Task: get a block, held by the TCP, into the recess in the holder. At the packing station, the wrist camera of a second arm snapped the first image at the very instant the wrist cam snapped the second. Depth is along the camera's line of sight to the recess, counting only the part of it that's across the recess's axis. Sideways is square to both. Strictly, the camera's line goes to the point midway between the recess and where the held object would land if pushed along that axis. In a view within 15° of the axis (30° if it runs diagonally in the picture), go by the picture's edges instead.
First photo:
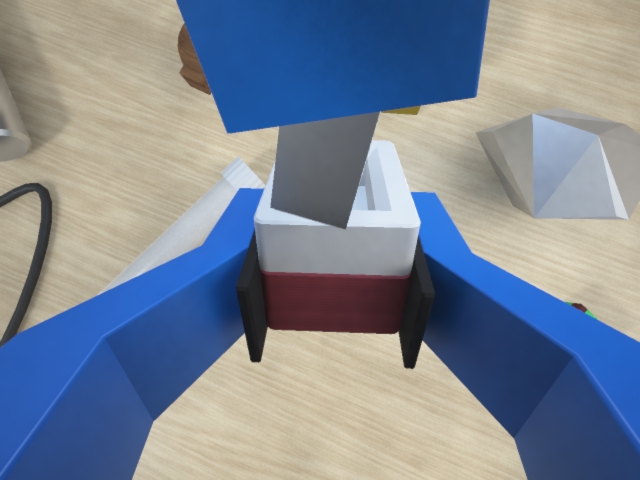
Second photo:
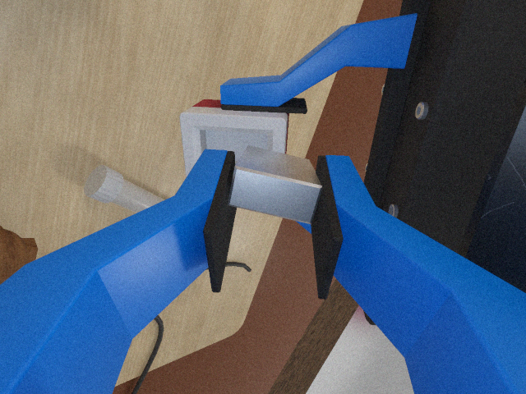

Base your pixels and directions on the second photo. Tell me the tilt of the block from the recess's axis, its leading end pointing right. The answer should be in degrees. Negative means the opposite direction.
0
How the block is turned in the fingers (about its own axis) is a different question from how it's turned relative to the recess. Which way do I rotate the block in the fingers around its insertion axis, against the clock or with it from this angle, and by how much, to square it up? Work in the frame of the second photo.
Against the clock, 10°
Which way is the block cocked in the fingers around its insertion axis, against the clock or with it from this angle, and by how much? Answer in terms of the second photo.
With the clock, 10°
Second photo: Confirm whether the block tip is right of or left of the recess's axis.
Right
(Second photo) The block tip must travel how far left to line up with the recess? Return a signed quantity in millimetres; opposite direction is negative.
14.7
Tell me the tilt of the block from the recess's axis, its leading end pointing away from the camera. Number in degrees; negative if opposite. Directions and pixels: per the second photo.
11
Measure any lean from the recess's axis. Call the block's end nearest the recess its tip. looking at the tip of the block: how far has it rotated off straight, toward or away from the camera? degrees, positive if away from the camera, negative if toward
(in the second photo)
+11°
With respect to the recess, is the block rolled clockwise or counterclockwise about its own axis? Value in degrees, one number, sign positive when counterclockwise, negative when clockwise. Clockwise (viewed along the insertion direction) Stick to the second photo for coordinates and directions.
-10
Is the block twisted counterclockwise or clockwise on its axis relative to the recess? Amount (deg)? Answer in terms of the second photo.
Clockwise, 10°
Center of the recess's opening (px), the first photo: (337, 172)
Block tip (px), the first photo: (324, 183)
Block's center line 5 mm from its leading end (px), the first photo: (331, 151)
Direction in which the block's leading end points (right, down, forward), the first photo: [-0.18, 0.75, 0.63]
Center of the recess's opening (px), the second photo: (232, 152)
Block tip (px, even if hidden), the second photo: (275, 166)
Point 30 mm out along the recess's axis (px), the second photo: (206, 193)
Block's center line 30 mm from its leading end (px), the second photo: (274, 195)
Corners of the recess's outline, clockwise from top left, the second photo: (197, 131), (266, 135), (265, 172), (200, 167)
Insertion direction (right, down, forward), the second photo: [0.13, -0.48, 0.87]
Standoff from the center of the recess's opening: 5.1 mm
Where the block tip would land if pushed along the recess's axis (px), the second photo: (276, 160)
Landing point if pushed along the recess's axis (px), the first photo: (324, 214)
